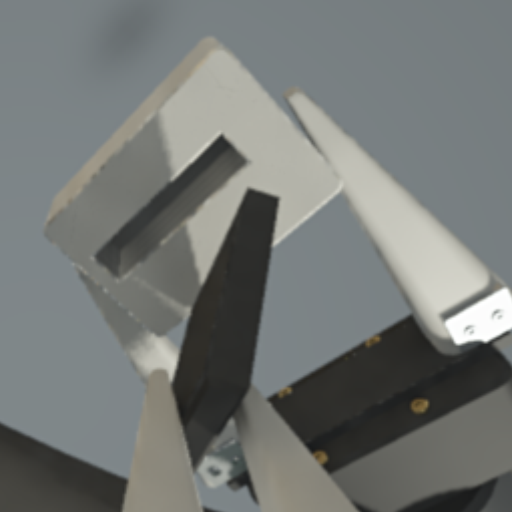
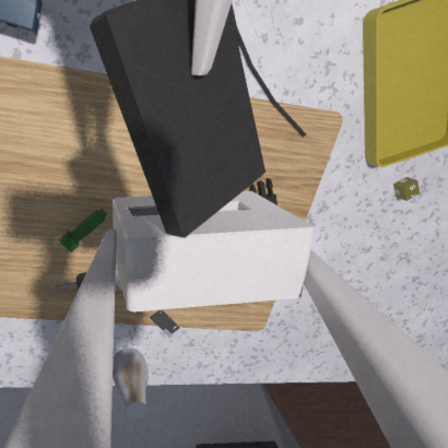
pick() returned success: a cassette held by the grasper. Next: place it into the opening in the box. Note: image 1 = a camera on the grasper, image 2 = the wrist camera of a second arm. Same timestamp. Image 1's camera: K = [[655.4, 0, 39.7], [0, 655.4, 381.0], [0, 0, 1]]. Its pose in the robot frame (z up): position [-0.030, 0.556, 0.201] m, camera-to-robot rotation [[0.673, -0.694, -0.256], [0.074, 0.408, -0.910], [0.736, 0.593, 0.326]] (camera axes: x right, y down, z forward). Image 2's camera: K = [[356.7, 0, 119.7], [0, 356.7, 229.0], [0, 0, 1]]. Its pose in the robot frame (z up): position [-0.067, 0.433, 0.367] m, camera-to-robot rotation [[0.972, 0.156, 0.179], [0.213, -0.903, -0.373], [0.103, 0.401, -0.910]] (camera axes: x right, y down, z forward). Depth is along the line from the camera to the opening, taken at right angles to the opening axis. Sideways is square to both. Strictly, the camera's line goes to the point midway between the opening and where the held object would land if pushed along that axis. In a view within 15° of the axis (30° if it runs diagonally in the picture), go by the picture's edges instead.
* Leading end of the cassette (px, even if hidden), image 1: [231, 257]
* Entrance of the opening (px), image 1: [167, 212]
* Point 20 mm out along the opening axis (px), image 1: [171, 241]
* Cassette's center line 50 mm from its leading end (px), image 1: [196, 416]
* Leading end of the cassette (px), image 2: [219, 204]
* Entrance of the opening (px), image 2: [188, 208]
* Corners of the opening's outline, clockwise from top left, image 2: [128, 207], [238, 201], [250, 209], [132, 215]
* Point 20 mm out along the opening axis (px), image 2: [191, 151]
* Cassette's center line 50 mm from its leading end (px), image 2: [169, 30]
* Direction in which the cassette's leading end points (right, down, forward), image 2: [0.36, 0.84, 0.41]
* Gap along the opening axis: 6.6 mm
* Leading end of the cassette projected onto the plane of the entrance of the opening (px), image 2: [217, 224]
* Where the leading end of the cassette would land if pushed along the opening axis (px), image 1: [227, 248]

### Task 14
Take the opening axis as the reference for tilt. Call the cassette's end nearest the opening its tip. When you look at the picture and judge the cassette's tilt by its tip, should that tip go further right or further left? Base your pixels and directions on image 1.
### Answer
The tip should go further left.

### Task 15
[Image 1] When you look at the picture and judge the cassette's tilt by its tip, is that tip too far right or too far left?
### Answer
The tip is too far right.

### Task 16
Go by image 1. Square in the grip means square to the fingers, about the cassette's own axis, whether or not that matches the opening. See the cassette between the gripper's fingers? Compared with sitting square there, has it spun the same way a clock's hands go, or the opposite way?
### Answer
It has spun the same way as a clock's hands, by 8.4°.

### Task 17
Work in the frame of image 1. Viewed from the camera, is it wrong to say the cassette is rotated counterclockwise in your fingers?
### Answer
Yes

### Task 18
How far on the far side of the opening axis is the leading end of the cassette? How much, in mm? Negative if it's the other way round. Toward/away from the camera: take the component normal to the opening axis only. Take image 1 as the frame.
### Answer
13.4

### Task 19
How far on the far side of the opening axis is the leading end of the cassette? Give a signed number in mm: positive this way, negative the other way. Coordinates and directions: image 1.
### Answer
13.4

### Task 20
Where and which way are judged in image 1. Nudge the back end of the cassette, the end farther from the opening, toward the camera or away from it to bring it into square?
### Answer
Toward the camera

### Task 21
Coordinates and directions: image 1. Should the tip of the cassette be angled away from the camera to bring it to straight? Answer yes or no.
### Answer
yes

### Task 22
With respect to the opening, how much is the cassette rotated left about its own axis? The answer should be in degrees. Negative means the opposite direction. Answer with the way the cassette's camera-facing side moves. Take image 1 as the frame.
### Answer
29.7

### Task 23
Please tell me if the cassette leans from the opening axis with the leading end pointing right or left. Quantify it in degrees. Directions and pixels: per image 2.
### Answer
Right, 18.5°

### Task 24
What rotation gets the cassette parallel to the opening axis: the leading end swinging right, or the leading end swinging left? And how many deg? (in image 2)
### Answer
Left, 18.5°
